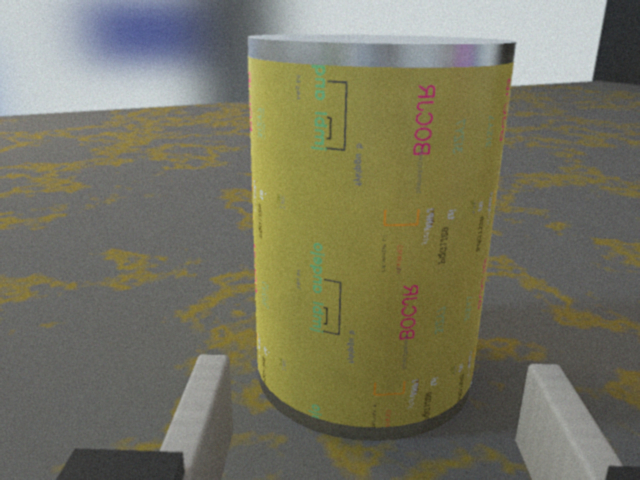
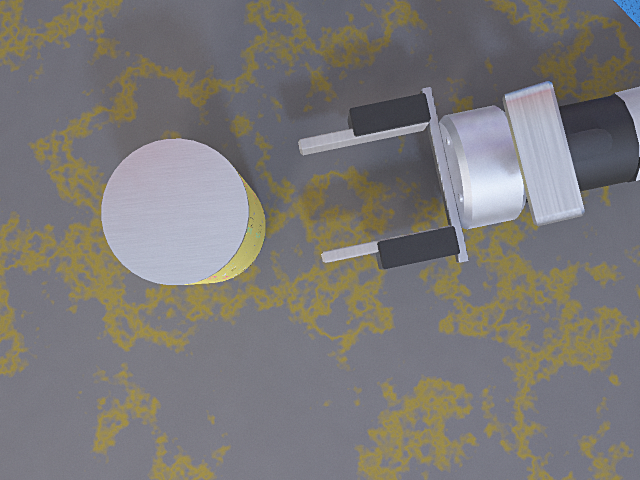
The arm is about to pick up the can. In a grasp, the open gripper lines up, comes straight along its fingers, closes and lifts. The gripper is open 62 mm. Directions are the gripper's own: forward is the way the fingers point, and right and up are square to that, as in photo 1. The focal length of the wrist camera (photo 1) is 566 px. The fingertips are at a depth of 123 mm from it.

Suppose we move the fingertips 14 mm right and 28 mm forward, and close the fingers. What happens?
The fingers miss it, and close on air.

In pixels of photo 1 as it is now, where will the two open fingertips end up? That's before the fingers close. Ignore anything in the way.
[304, 326] and [541, 332]

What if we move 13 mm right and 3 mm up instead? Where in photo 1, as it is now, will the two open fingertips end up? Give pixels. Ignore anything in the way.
[292, 380] and [583, 389]

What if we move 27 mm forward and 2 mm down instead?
[250, 335] and [487, 341]

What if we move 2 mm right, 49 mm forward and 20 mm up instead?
[267, 229] and [485, 234]
